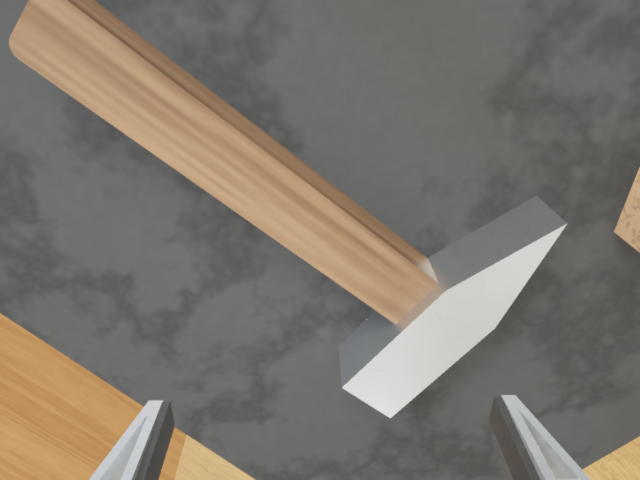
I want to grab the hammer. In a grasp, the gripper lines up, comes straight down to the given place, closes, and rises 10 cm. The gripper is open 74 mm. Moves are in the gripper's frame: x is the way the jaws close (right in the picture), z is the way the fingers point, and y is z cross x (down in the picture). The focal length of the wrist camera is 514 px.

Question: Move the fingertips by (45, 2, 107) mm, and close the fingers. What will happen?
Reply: A finger hits the hammer on the way in.

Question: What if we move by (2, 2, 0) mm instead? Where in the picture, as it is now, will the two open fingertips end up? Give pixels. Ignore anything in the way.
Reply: (182, 417) and (497, 412)

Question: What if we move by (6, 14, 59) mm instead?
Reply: (237, 317) and (449, 314)

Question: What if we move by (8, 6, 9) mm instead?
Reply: (216, 404) and (507, 399)

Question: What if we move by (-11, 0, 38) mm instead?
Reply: (164, 319) and (413, 316)

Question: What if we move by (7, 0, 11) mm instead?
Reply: (213, 380) and (506, 376)

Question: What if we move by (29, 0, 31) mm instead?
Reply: (299, 331) and (556, 328)

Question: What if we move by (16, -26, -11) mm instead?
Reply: (226, 352) and (613, 347)
